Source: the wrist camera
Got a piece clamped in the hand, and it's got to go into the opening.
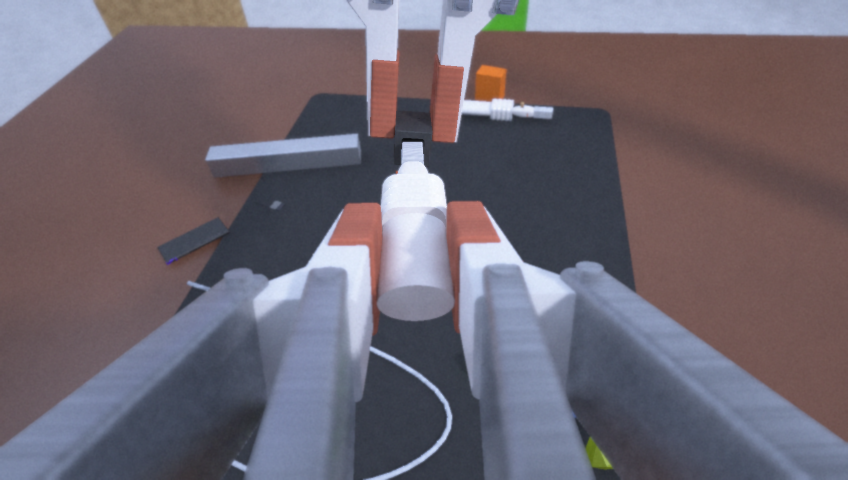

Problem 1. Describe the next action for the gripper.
Twist the piece 5° clockwise, as seen from its tail end. Then guide it straight in.

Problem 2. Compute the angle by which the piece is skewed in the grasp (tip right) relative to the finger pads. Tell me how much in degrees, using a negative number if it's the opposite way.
0
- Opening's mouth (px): (412, 149)
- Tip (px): (412, 151)
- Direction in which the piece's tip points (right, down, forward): [-0.03, -0.54, 0.84]
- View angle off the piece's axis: 23°
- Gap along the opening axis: 1.9 mm
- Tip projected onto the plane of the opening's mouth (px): (412, 149)
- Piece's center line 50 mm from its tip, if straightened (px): (413, 217)
